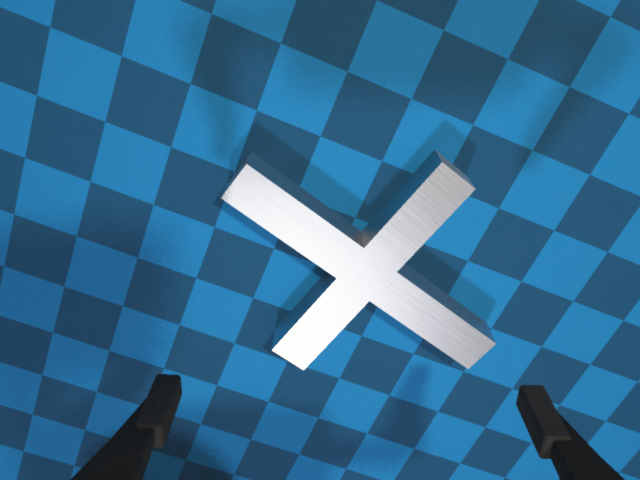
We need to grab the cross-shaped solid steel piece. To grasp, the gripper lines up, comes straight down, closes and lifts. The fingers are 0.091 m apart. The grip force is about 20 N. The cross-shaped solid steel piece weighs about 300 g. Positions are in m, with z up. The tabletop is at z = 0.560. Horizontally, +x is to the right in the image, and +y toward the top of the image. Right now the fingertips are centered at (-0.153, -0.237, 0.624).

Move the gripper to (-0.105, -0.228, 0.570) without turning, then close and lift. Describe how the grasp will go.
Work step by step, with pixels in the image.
Open fingertips: (350, 264) and (610, 272)
Their height above the table: 0.010 m
Way in: a finger hits the cross-shaped solid steel piece at (332, 261).
Answer: A finger hits the cross-shaped solid steel piece on the way in.
